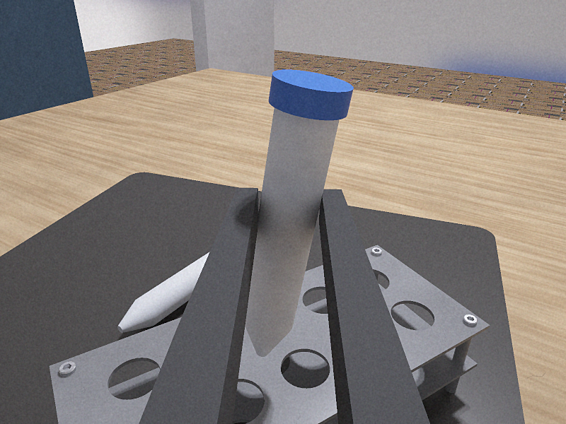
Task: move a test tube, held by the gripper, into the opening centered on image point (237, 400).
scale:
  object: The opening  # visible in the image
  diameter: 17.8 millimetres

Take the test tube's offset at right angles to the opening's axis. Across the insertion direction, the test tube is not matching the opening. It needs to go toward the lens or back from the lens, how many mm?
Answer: Toward the lens, 8.9 mm.

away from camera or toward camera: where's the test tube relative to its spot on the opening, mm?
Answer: away from camera, 8.9 mm

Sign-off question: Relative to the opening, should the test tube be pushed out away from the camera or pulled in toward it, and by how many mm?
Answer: In toward the camera, 8.9 mm

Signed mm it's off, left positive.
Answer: -8.8 mm

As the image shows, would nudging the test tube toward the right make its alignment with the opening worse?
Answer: Yes

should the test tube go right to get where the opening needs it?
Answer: no

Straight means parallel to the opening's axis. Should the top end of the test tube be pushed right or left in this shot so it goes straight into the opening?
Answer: Left.

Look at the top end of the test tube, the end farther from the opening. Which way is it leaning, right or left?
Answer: Right
